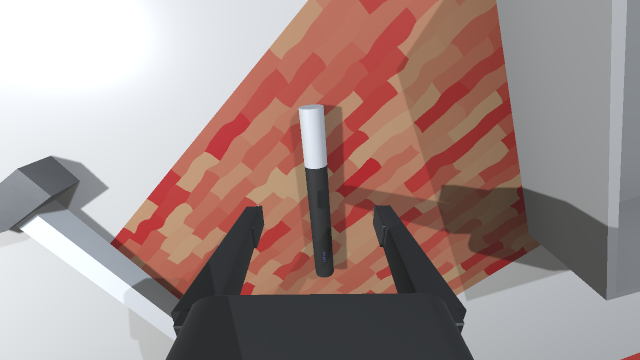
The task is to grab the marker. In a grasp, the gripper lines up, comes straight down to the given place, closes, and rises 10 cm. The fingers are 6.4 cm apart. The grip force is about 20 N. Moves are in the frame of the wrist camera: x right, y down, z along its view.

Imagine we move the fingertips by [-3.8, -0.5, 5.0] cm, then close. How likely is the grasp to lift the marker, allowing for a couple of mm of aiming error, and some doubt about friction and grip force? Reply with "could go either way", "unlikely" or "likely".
unlikely
